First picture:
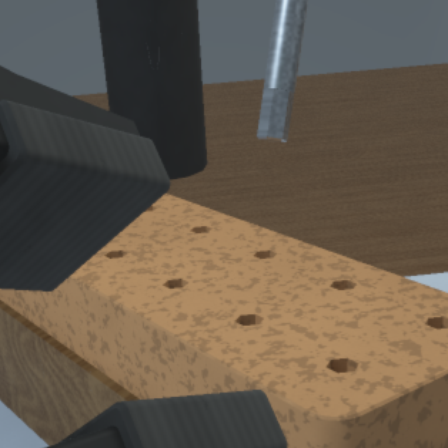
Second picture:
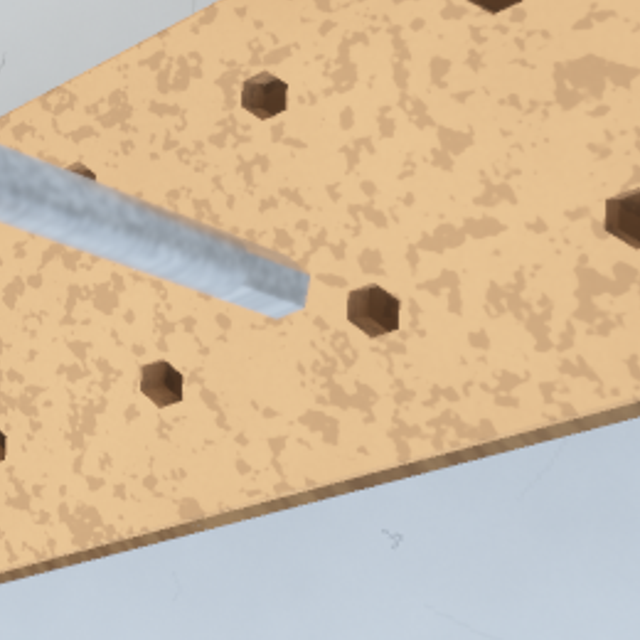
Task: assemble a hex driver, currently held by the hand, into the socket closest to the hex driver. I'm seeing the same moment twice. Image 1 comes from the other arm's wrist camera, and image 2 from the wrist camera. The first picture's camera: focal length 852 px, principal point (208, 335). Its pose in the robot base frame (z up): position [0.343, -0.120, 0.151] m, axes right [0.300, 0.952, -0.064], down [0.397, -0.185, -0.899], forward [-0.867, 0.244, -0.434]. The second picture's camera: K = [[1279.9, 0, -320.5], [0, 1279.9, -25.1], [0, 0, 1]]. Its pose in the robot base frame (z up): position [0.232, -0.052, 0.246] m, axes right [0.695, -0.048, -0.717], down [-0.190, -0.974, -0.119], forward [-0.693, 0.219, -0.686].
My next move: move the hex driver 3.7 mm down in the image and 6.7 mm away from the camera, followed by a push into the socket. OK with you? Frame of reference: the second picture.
Not yet. Swing the hex driver's back end 18 degrees down in the image and 11 degrees towards the camera, pivoting on its tip. Then make that move, and guide it straight in.
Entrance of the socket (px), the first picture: (249, 319)
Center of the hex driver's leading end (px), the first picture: (271, 140)
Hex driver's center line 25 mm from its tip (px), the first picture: (290, 14)
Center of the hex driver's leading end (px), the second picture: (285, 288)
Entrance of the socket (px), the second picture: (372, 310)
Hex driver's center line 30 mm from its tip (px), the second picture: (75, 211)
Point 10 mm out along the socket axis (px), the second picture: (344, 315)
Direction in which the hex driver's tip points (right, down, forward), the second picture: [0.84, 0.34, 0.43]
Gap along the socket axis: 42.4 mm
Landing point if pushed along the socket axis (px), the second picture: (420, 271)
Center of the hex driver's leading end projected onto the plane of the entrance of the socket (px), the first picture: (277, 326)
